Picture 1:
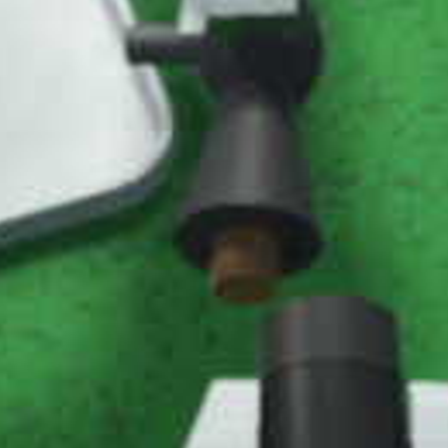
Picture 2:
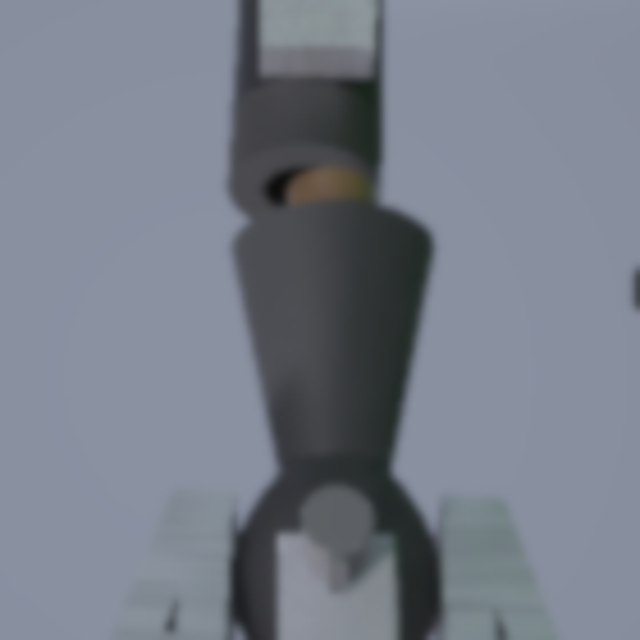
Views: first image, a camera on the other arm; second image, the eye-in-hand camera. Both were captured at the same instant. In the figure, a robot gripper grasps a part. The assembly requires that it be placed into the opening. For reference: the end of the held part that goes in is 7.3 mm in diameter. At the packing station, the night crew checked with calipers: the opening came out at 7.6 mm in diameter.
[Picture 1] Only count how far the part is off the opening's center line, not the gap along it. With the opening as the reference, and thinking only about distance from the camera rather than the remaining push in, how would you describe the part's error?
Further from the camera than the target
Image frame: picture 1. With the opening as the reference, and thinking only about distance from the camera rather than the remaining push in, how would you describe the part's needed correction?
Closer to the camera
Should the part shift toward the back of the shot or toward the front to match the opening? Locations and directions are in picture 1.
Toward the front
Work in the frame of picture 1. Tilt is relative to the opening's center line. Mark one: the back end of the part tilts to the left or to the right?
right
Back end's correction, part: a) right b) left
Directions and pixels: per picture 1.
b
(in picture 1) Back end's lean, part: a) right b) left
a
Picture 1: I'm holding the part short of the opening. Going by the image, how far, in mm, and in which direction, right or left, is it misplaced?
8 mm, left
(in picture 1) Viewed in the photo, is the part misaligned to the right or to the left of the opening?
Left
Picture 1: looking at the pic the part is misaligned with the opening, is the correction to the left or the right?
to the right
